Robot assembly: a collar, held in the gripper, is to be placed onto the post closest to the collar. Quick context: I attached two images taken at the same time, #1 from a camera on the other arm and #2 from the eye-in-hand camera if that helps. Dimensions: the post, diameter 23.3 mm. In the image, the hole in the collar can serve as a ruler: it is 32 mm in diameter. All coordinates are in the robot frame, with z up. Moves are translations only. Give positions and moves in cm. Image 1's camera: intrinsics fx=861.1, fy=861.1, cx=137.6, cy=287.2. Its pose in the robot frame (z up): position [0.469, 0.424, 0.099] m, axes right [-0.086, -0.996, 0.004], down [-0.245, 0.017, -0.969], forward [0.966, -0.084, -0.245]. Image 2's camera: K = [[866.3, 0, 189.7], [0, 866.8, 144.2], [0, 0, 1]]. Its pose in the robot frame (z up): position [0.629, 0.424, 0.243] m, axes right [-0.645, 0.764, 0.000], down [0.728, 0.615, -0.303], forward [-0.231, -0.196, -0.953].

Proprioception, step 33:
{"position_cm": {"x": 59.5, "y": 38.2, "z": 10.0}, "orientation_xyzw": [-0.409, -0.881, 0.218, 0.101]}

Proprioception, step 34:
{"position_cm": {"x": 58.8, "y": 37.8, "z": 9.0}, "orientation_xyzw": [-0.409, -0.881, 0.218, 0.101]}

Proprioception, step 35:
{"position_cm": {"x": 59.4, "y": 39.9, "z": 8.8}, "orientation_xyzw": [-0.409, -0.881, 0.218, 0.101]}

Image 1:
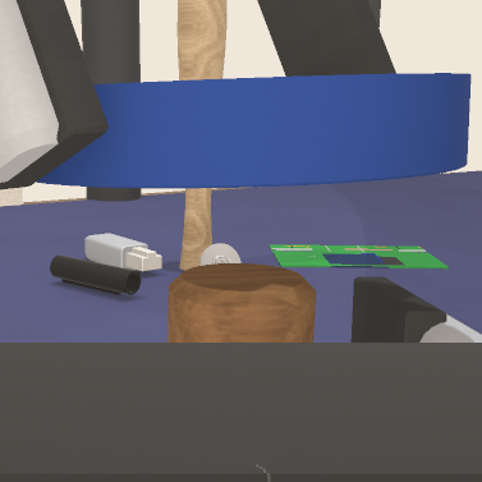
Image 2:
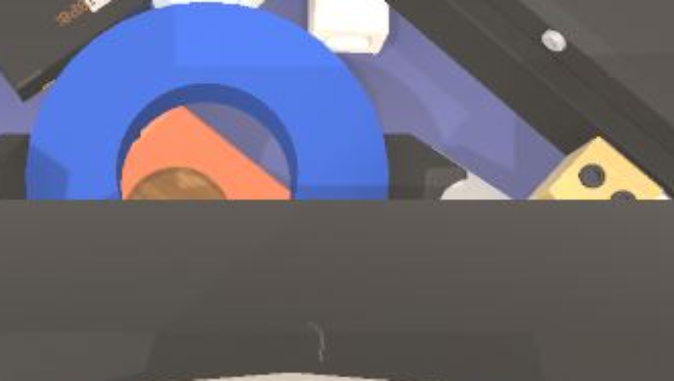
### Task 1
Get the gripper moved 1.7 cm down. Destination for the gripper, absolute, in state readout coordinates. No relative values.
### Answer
{"x": 59.4, "y": 39.9, "z": 7.1}
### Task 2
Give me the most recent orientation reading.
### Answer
[-0.409, -0.881, 0.218, 0.101]
